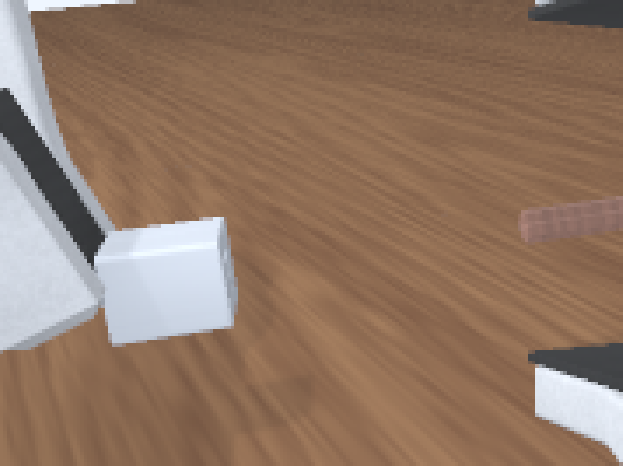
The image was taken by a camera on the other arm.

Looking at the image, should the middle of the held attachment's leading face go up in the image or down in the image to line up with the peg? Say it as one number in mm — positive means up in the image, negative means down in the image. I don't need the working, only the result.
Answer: 0.0
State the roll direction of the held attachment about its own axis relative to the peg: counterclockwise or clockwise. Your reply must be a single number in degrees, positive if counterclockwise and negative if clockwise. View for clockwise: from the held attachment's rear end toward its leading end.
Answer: 0
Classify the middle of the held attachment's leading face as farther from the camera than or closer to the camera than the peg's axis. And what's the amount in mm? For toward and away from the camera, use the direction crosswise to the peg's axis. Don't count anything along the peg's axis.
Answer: Can't tell exactly from this view: probably between 7.0 mm closer and 7.0 mm farther. I'd look again from closer, or from another side.
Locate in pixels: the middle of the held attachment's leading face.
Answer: (229, 270)
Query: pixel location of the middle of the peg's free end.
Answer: (520, 227)
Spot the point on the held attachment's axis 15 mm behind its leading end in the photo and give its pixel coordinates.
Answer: (122, 285)
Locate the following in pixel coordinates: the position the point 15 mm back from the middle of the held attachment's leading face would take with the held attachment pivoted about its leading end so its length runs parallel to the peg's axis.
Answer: (122, 285)
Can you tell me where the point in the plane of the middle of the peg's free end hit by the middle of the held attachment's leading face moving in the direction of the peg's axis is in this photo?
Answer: (520, 227)
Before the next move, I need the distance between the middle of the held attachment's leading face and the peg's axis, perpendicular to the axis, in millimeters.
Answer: 0.0 mm
